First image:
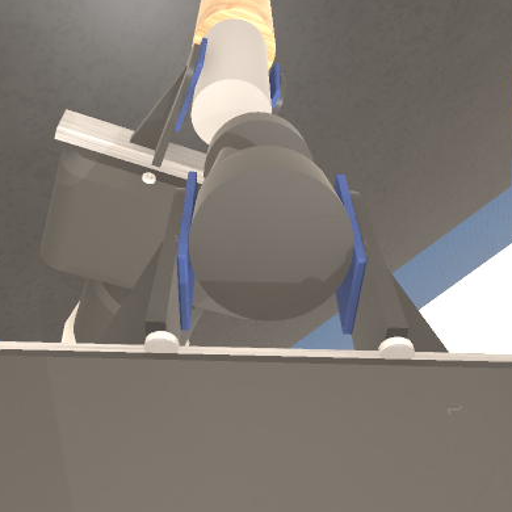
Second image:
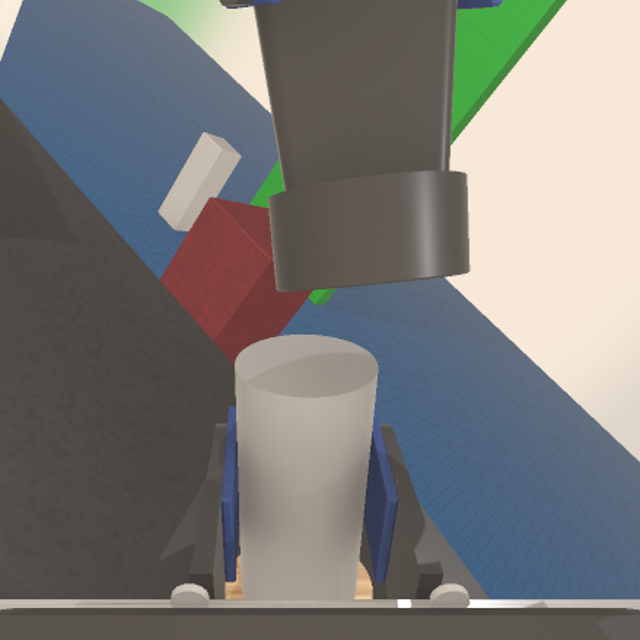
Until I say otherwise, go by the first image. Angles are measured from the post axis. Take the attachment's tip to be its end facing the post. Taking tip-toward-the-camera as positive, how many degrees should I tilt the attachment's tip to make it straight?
18.8 degrees

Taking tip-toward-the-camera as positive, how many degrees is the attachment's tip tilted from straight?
-18.8 degrees

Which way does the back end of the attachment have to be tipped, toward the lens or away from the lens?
Away from the lens

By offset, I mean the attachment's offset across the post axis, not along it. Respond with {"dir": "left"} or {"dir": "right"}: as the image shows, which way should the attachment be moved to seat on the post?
{"dir": "left"}

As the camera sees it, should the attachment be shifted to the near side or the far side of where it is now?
the near side

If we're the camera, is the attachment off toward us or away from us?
away from us
